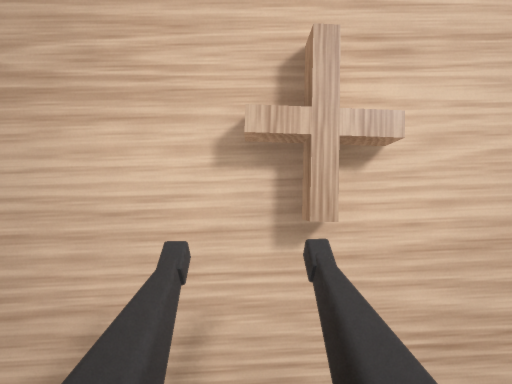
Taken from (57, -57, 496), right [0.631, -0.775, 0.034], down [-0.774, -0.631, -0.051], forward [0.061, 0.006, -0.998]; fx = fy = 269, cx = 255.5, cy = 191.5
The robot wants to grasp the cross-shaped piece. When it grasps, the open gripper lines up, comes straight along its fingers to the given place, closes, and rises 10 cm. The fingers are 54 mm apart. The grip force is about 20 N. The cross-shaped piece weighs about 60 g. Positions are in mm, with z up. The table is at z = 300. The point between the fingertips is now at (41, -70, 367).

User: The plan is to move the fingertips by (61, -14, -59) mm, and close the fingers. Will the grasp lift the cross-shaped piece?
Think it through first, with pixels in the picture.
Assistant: Open fingertips: (279, 180) and (355, 179)
Their height above the table: 9 mm
Way in: clear.
The fingers overlap it by 26 mm from their tips.
Width at the pads: 18 mm
Once gripped, the pads press on it head-on.
Weight: about 60 g
Center of mass: (320, 126)
The pads can hold that.
Answer: Yes

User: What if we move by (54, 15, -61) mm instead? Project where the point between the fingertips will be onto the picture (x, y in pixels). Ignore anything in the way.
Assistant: (278, 161)

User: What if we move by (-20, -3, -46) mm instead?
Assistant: (231, 265)

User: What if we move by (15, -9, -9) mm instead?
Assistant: (279, 233)

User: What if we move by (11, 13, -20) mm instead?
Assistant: (241, 211)

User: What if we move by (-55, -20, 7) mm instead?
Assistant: (202, 378)

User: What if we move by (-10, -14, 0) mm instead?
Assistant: (256, 284)
